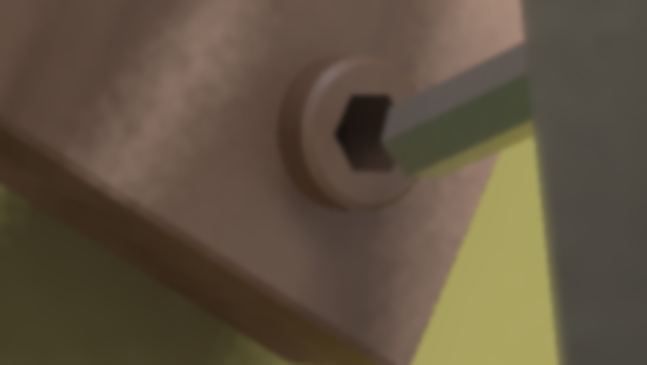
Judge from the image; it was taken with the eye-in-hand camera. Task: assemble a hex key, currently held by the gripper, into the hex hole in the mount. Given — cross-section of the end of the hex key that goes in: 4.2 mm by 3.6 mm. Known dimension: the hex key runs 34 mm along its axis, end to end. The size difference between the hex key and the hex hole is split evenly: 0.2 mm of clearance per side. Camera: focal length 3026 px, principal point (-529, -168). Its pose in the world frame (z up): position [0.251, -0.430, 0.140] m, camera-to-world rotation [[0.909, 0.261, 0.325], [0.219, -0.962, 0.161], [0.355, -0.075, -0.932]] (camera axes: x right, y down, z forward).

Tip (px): (412, 144)
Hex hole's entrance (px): (371, 133)
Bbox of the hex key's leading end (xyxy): [379, 108, 445, 179]
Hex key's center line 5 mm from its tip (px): (477, 113)
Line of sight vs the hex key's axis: 42.7°
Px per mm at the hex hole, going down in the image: 19.9
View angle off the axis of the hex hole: 37.3°
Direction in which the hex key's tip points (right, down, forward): [-0.37, 0.39, 0.85]
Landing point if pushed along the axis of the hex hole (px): (366, 142)
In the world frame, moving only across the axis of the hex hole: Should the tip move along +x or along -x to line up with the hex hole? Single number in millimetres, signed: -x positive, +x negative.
-0.2
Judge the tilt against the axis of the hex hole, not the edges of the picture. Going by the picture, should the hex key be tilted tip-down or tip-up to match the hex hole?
tip-up
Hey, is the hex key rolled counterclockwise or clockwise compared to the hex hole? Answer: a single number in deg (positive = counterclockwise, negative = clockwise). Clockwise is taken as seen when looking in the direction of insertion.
-1.4
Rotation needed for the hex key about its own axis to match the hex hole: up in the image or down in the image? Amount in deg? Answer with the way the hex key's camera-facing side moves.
Down, 1.4°
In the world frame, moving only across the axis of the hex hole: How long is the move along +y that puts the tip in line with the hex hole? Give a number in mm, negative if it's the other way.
0.5
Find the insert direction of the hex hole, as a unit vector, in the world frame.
[0.00, 0.00, -1.00]
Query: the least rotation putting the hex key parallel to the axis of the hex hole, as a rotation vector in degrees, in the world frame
[18, 3, 0]
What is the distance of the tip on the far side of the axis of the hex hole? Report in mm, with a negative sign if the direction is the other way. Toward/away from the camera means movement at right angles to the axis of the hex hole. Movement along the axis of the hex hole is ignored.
-0.3
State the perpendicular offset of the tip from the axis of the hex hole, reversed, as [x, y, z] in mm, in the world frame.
[0.2, 0.5, 0.0]
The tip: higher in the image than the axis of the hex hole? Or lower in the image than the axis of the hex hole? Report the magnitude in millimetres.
Lower, 0.5 mm
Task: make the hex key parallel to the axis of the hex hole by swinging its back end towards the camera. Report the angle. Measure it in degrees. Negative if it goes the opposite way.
1.3
